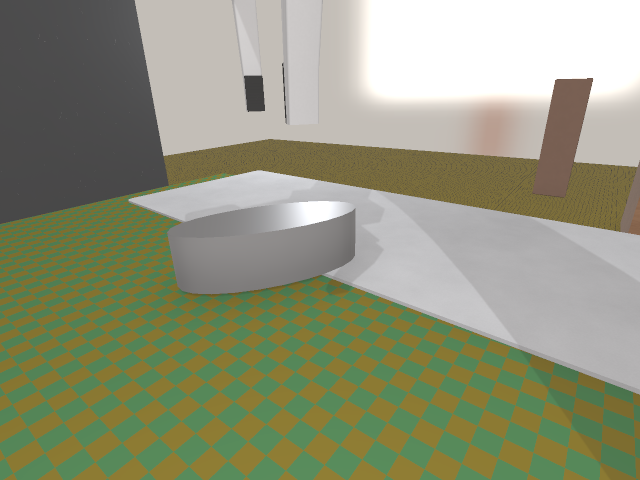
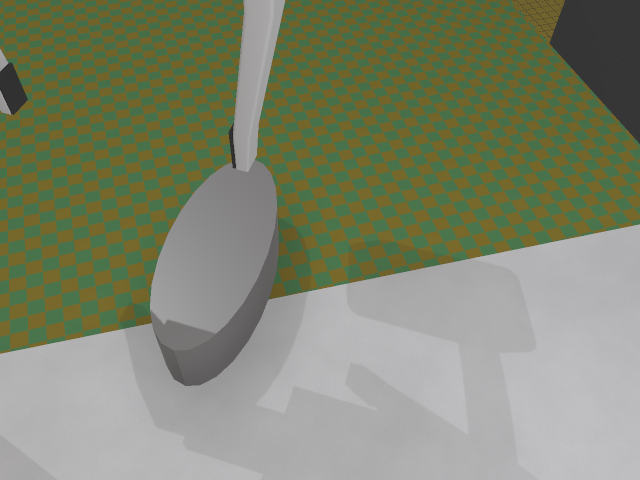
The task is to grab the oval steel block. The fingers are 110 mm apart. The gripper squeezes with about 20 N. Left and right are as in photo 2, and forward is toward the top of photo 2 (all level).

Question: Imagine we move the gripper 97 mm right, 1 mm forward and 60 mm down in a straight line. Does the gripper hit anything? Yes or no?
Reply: No
